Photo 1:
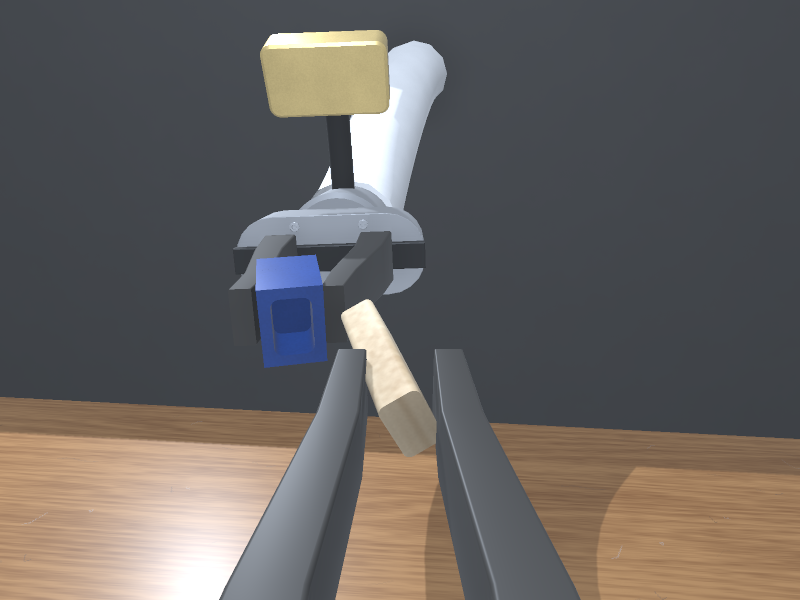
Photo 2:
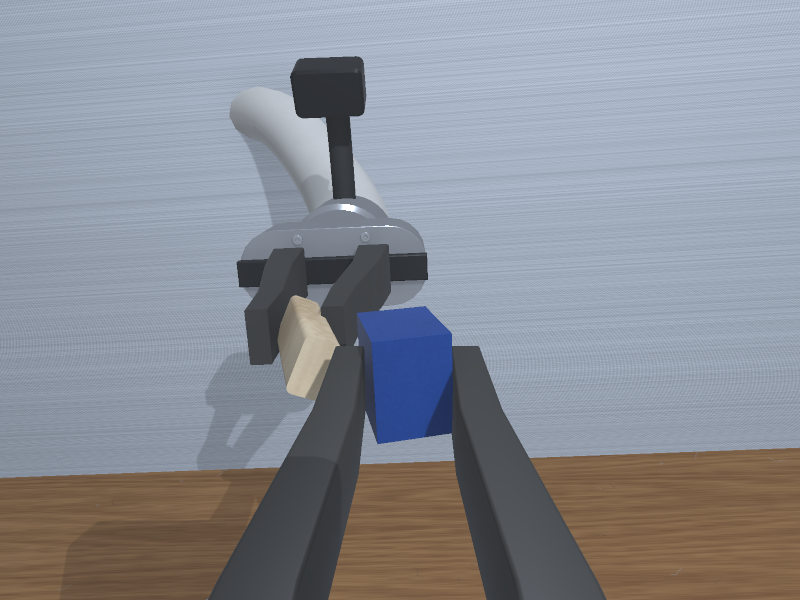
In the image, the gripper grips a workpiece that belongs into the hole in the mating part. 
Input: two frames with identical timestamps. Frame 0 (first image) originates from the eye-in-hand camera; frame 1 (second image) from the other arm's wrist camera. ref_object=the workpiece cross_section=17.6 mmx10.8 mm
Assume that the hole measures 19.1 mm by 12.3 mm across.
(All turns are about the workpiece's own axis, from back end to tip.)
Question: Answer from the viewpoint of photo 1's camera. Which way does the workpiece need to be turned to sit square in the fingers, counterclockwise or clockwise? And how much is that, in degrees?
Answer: 26° clockwise

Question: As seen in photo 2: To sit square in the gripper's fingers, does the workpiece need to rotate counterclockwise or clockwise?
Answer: Counterclockwise
